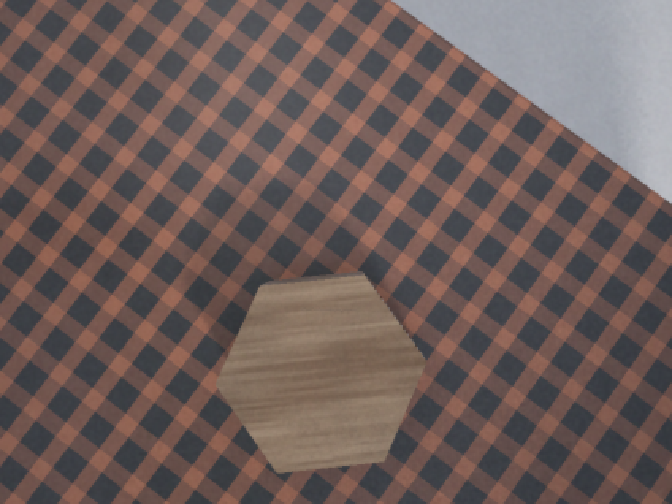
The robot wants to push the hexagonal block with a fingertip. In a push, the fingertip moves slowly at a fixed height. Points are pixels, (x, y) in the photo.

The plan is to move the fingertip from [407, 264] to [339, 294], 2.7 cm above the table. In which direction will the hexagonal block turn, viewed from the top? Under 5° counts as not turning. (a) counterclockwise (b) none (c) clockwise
a
